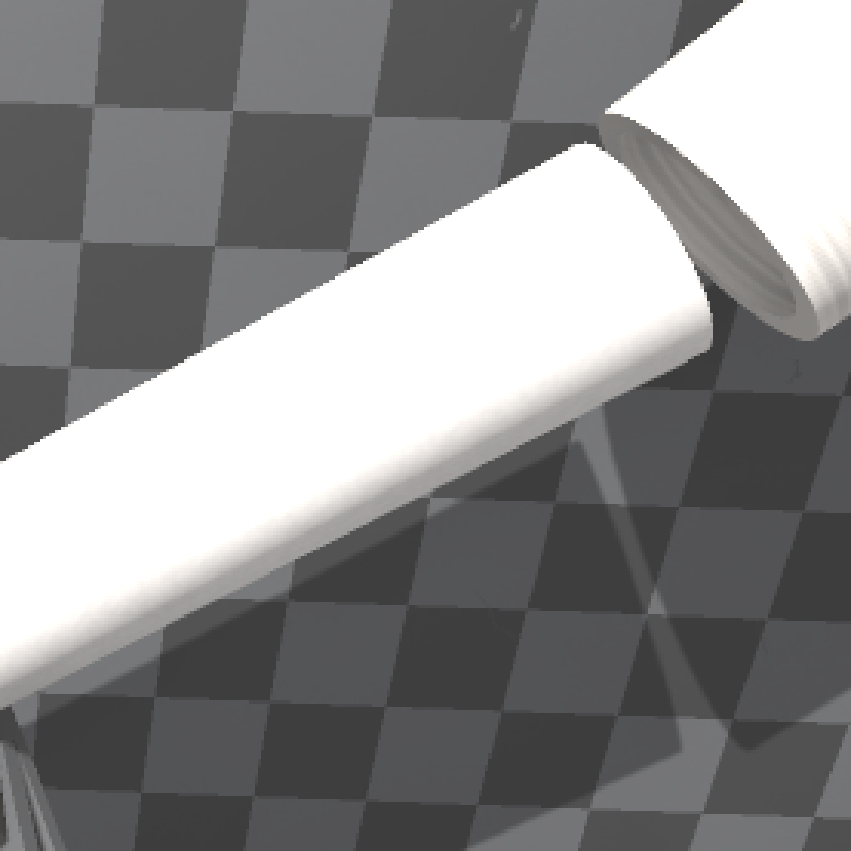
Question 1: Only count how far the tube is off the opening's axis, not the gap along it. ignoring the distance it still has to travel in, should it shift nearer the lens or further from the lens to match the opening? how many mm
further from the lens, 3.1 mm

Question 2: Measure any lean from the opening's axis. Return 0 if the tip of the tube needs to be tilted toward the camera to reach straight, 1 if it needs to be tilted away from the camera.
0

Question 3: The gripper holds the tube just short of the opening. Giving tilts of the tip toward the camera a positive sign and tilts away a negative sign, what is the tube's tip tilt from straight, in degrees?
-6.2°

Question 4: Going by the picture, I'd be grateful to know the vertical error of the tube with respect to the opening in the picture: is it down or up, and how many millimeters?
Up, 1.7 mm

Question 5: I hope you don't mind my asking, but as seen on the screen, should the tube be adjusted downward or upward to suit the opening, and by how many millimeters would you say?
Downward, 1.7 mm

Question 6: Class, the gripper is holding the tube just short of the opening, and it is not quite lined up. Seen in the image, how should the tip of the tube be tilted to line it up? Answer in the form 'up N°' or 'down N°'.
up 9.6°
